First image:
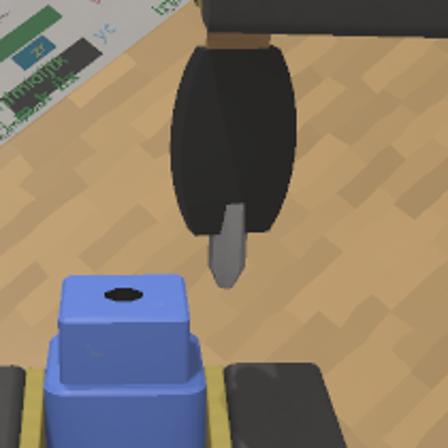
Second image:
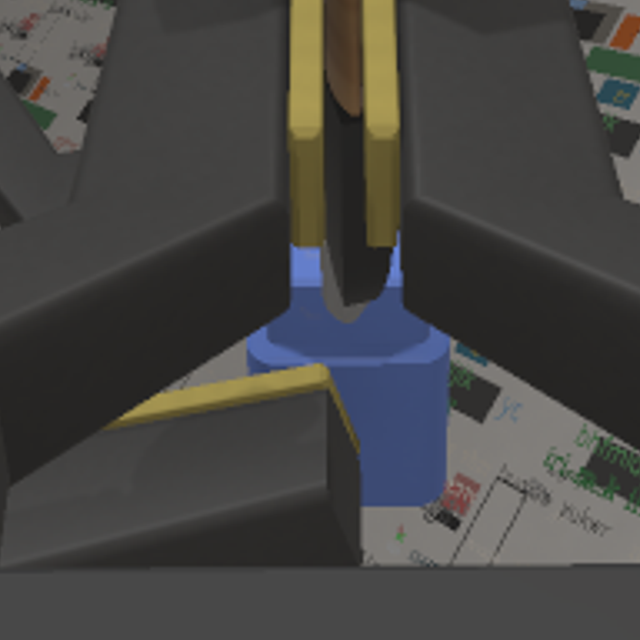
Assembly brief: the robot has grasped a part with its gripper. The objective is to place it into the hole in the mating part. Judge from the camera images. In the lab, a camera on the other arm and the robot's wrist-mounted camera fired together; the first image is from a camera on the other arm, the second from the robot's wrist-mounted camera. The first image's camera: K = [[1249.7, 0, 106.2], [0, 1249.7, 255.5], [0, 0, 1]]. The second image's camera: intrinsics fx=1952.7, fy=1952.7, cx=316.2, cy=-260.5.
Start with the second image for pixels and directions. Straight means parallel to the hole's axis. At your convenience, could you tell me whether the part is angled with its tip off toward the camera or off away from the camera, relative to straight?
Away
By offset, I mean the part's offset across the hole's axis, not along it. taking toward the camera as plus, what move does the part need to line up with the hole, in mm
-9.6 mm
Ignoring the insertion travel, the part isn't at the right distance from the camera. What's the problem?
It's too close to the camera.
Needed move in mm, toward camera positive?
-9.6 mm
